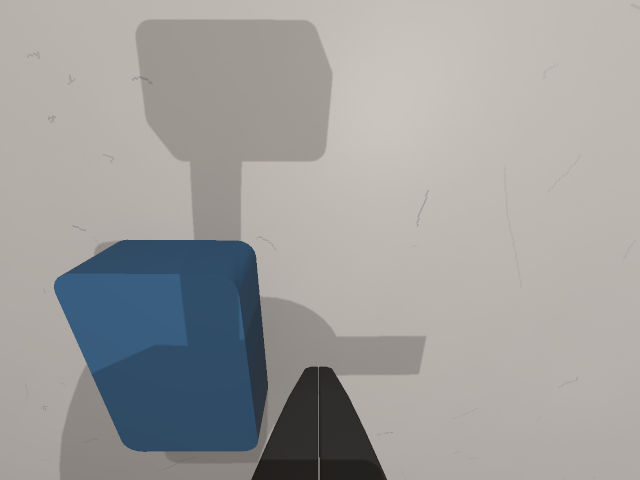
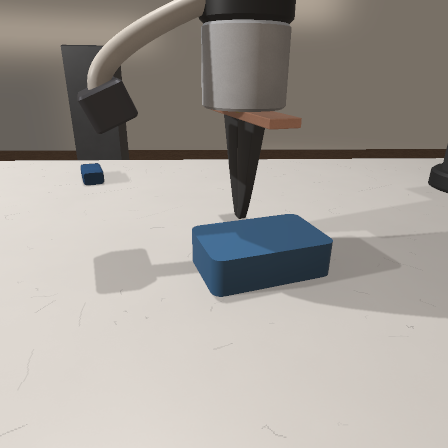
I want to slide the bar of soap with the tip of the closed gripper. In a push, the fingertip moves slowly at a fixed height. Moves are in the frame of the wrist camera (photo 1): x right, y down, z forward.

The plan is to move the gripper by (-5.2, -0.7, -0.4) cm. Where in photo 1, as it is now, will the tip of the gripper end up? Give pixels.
(180, 356)

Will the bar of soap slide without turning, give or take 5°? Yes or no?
Yes

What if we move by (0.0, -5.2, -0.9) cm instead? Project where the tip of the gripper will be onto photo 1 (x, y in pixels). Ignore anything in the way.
(318, 237)

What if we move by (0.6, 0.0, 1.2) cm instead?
(332, 357)

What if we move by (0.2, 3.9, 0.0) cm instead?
(322, 470)

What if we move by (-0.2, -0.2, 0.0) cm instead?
(312, 365)

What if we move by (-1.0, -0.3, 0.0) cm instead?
(293, 363)
